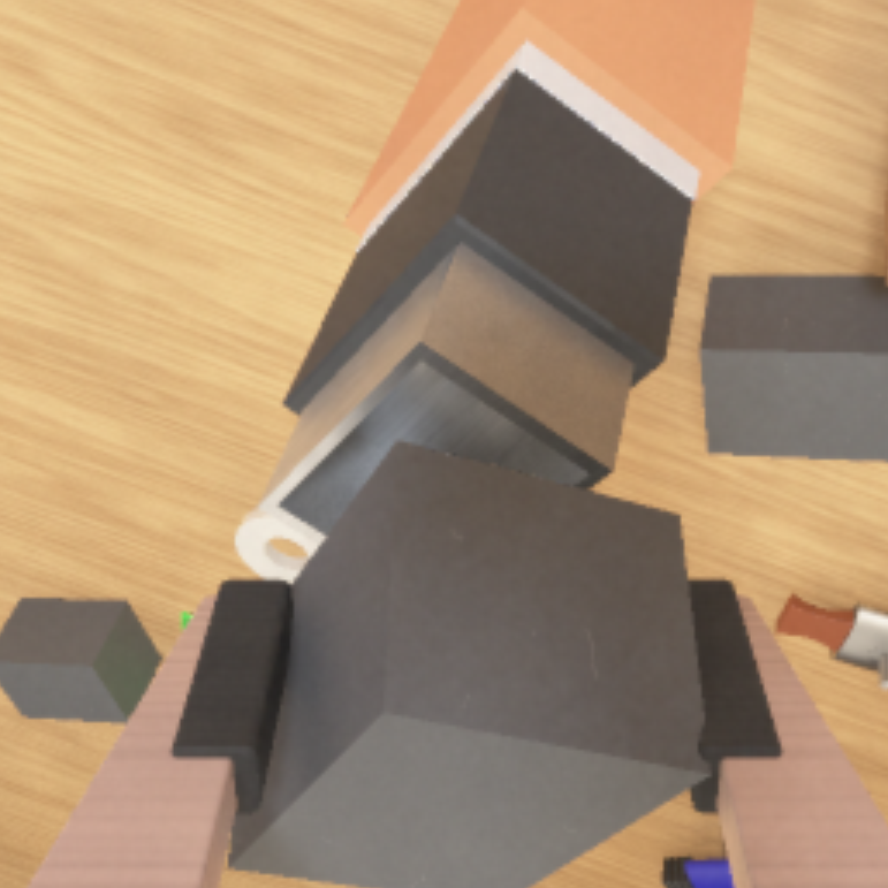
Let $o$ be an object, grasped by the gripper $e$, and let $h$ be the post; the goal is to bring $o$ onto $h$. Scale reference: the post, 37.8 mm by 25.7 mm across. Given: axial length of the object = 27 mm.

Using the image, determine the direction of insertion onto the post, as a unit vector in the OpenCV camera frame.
[0.22, -0.62, 0.76]
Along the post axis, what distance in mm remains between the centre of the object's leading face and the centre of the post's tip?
8.4 mm
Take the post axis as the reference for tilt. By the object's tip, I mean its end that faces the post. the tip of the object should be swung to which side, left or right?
right
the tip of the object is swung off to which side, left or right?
left
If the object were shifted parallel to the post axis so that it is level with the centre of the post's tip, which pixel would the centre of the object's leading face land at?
(470, 517)
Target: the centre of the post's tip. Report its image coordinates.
(424, 490)
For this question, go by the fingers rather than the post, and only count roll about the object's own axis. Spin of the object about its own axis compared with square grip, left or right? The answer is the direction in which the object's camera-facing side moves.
Right
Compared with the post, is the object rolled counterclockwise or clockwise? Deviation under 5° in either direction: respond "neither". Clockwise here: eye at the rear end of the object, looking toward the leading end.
Counterclockwise
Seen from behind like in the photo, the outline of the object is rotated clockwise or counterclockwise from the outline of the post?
counterclockwise
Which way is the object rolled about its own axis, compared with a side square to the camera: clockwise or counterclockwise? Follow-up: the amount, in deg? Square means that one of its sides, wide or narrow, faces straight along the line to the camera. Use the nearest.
Clockwise, 24°
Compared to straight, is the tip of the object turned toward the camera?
Yes
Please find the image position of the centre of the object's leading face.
(453, 574)
